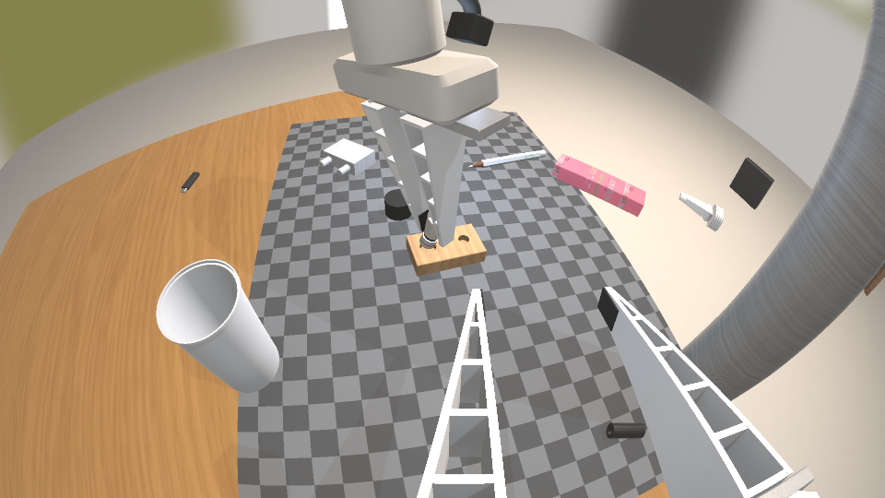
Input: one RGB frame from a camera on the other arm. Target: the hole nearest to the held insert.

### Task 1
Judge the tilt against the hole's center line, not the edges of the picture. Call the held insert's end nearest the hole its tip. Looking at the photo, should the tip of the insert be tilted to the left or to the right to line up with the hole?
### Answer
To the right.

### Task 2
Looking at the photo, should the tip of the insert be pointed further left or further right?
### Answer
It should be pointed further right.
